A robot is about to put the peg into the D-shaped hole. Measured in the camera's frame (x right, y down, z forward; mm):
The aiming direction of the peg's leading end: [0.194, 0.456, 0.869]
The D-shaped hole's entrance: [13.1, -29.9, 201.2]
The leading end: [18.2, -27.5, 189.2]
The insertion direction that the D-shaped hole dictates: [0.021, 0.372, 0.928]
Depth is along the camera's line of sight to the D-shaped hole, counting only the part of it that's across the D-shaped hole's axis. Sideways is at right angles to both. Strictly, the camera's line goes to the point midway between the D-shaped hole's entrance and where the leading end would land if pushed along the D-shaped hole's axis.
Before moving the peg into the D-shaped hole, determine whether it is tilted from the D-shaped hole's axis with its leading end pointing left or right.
Right

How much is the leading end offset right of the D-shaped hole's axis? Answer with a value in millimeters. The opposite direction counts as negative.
6.1

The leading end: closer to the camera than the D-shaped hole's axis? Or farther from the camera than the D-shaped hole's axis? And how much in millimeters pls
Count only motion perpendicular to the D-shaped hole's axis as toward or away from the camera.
6.0 mm closer

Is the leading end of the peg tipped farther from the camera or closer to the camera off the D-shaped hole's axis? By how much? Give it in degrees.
5° closer
